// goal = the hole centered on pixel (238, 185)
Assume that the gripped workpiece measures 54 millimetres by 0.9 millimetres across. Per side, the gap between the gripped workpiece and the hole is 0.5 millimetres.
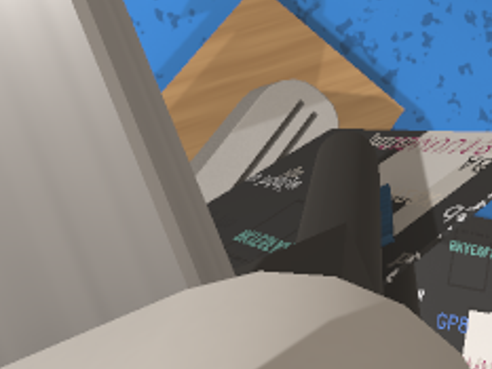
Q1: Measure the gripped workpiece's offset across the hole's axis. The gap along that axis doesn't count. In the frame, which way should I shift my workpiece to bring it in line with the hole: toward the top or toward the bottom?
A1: bottom
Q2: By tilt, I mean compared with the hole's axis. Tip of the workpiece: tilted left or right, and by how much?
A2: Left by 14°
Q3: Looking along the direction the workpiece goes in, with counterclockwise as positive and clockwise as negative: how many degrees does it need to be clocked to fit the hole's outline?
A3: 25°
